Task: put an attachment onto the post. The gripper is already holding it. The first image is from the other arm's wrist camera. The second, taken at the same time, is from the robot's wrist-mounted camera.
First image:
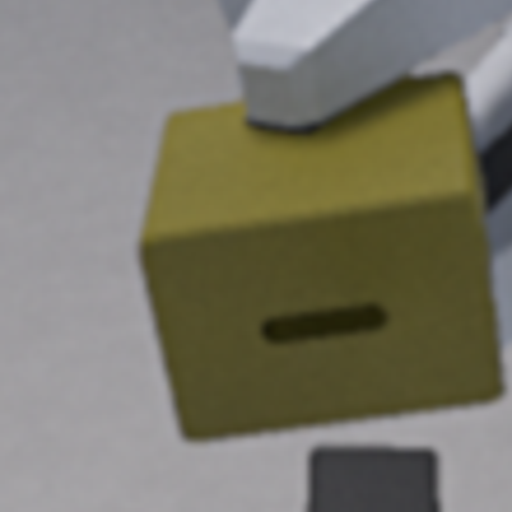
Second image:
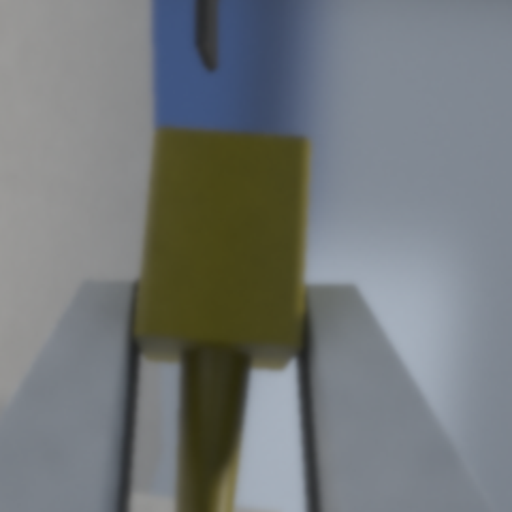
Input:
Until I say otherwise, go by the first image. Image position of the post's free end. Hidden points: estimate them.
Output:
[373, 452]

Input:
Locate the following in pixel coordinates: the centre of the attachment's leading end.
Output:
[324, 324]

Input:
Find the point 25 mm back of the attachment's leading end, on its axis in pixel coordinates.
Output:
[331, 138]

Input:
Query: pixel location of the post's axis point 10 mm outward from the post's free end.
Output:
[373, 346]

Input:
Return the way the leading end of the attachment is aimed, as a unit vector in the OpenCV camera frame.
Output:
[-0.02, 0.53, -0.85]

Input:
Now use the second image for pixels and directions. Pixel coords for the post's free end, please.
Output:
[206, 59]

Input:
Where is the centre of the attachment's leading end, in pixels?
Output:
[230, 163]

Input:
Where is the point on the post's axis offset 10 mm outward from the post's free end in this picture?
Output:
[204, 163]

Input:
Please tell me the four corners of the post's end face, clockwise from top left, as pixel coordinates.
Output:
[192, 44], [208, 43], [219, 73], [204, 73]

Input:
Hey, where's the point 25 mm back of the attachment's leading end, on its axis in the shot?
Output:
[209, 443]

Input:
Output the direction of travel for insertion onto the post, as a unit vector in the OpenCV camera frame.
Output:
[0.02, -0.94, 0.35]

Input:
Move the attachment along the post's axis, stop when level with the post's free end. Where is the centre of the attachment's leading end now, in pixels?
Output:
[230, 69]

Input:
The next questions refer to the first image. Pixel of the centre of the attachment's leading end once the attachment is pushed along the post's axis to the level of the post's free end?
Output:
[321, 421]

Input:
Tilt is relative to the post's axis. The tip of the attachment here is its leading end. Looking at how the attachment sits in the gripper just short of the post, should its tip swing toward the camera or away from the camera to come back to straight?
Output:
Its tip should swing 3° away from the camera.

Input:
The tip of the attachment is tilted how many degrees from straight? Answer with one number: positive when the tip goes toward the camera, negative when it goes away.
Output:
+3°

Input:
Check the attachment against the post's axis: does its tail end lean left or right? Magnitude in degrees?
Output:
0°

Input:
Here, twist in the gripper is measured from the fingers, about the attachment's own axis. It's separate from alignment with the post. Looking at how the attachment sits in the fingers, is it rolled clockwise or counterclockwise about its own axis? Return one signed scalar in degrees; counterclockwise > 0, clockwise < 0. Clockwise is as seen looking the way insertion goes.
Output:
0

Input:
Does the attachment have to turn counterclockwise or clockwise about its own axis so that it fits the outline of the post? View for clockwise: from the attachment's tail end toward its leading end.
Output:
Counterclockwise

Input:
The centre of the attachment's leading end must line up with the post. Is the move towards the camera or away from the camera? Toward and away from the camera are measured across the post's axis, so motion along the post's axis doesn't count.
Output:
Away
